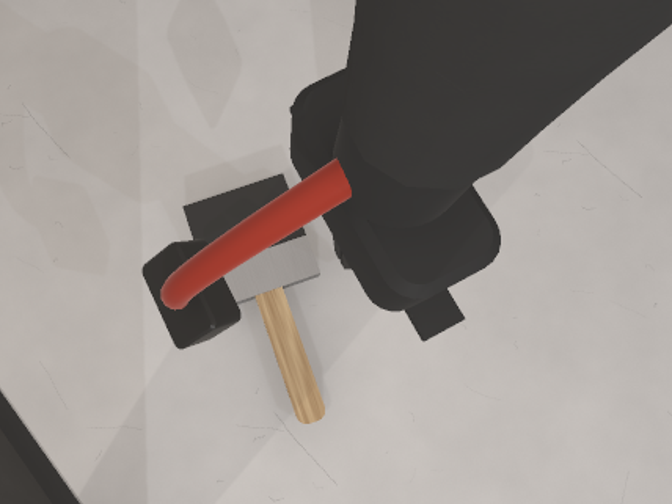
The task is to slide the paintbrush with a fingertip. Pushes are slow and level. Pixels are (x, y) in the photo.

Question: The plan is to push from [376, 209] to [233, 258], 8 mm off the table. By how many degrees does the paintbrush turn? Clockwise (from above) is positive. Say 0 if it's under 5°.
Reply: -29
